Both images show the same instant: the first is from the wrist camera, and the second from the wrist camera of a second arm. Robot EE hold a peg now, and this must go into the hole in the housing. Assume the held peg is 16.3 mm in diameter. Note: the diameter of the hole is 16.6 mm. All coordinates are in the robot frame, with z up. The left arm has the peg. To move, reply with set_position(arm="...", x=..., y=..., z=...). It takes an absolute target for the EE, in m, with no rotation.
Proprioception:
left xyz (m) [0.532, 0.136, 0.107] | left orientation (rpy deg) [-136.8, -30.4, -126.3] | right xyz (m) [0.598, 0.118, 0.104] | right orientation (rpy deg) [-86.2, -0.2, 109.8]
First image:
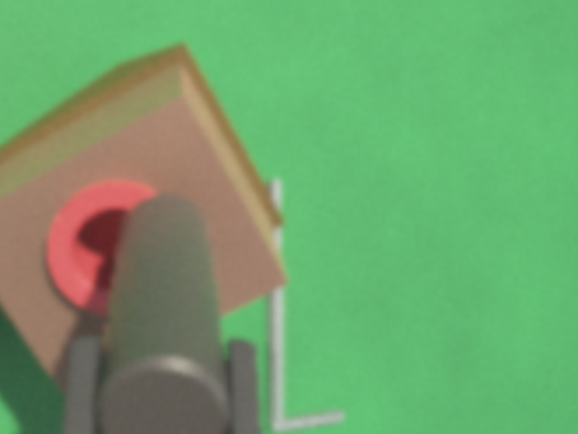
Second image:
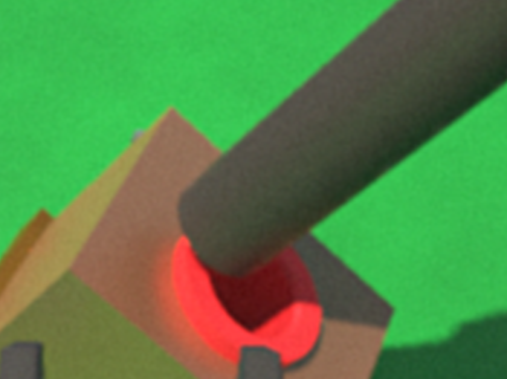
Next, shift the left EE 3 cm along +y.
set_position(arm="left", x=0.532, y=0.166, z=0.107)
